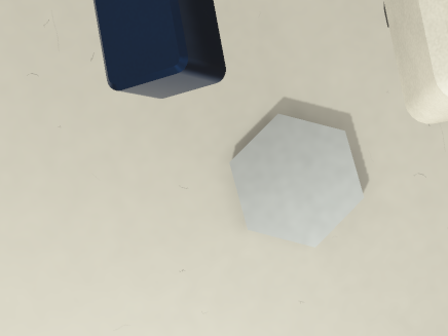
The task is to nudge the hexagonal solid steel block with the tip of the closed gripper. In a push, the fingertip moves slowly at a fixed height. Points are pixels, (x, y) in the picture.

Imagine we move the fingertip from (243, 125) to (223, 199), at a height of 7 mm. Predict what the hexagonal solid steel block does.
It slides, and turns counterclockwise by about 25° (seen from above).
